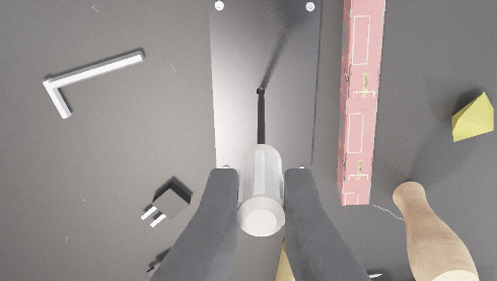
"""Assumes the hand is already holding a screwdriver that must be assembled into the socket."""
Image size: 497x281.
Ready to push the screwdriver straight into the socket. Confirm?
Yes. It's lined up and straight, so push it straight in.
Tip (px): (261, 93)
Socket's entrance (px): (260, 91)
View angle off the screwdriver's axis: 20.1°
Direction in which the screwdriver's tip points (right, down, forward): [-0.02, -0.53, 0.85]
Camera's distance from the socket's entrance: 28.2 cm
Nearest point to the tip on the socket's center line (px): (260, 93)
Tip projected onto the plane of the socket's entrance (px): (261, 91)
